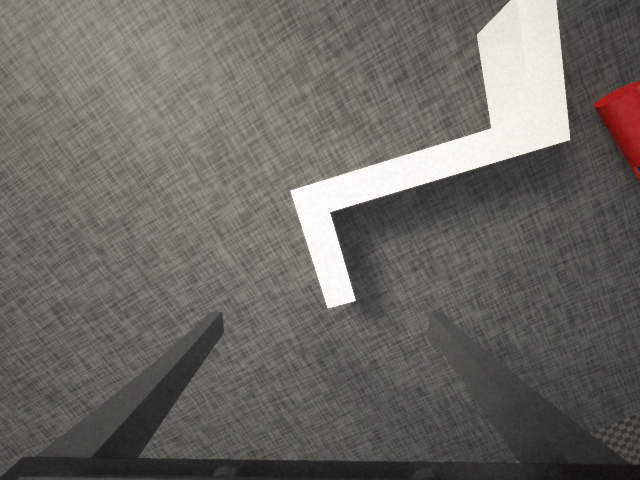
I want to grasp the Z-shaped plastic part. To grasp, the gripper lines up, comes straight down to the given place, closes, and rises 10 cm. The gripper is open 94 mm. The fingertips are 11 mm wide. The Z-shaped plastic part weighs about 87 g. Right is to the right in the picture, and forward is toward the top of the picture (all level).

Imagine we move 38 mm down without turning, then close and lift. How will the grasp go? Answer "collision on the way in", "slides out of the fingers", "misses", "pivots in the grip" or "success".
success

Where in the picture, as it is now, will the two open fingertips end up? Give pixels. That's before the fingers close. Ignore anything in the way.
[248, 290] and [403, 289]

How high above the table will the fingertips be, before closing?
9 mm

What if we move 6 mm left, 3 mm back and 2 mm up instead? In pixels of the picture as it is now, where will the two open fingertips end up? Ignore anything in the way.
[209, 328] and [417, 329]

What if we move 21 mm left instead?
[177, 321] and [381, 321]

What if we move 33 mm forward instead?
[217, 252] and [435, 251]

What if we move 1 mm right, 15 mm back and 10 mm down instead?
[234, 338] and [419, 338]
